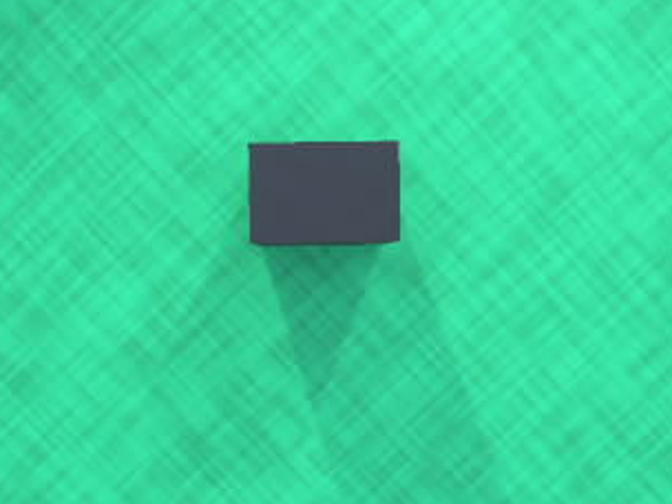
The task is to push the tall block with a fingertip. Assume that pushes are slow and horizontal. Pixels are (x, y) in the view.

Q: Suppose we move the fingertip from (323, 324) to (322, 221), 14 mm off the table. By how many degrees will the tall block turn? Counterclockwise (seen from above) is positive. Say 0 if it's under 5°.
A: 0
